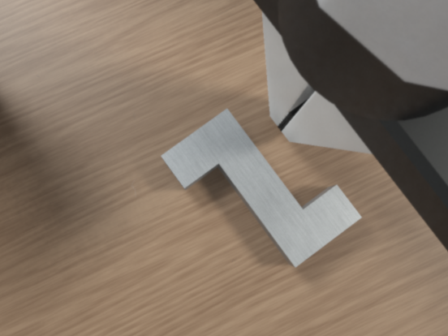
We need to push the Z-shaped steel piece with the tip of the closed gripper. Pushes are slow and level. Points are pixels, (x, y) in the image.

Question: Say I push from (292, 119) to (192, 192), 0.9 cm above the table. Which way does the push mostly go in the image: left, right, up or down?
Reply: left

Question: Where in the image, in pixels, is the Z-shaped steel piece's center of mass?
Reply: (258, 187)

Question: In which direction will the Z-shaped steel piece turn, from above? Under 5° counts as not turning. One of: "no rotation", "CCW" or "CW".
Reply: CCW
